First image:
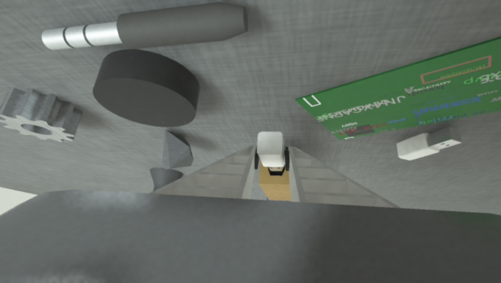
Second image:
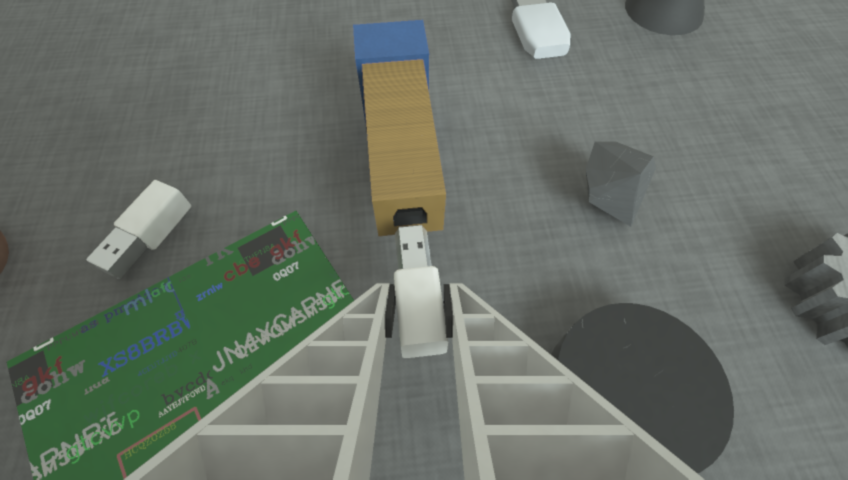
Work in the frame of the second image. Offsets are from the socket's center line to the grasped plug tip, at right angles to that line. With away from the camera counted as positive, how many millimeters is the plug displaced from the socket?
0.9 mm
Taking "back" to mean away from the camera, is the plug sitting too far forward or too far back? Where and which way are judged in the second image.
too far back
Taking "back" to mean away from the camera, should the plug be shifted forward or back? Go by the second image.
forward
